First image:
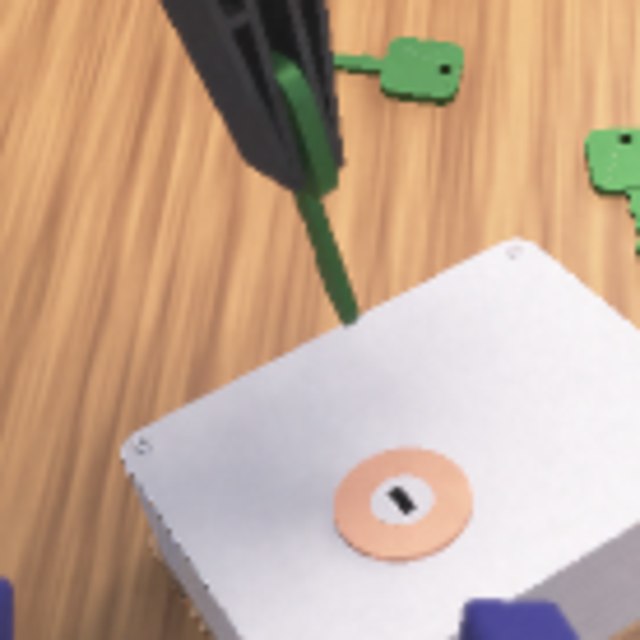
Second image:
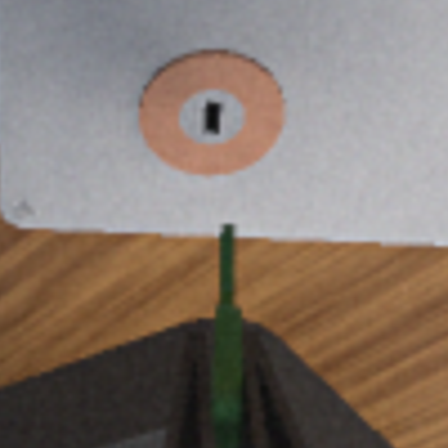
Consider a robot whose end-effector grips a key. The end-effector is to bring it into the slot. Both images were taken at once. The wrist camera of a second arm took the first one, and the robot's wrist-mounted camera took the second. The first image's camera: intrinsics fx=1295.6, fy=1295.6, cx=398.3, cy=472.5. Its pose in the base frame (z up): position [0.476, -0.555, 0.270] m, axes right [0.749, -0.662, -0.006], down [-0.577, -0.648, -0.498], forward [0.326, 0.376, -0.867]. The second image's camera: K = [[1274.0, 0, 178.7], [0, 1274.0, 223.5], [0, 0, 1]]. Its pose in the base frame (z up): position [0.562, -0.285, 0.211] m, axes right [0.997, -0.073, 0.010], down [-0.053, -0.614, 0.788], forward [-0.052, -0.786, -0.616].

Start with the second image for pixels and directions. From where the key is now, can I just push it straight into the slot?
Not yet. Swing the key's back end 4 degrees right and 5 degrees away from the camera, pivoting on its tip. Turn it 3 degrees clockwise, as seen from its back end. Move the key 1.1 mm left and 7.3 mm away from the camera. Then slide it straight in.
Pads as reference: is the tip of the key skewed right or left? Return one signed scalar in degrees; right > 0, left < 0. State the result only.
+4
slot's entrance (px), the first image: (402, 500)
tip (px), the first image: (349, 321)
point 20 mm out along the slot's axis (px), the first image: (388, 431)
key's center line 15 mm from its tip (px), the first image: (326, 255)
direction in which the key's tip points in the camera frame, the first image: [0.23, 0.65, 0.72]
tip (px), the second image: (228, 229)
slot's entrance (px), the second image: (212, 117)
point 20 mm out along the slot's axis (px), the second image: (217, 181)
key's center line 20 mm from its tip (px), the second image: (226, 306)
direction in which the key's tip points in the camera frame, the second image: [0.04, -0.57, 0.82]
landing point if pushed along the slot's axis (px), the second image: (215, 84)
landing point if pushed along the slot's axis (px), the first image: (382, 478)
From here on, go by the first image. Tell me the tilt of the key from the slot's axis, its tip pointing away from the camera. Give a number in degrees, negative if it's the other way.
-2
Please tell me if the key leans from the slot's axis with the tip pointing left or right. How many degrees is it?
6 degrees right
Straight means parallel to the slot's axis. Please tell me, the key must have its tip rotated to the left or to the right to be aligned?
To the left.
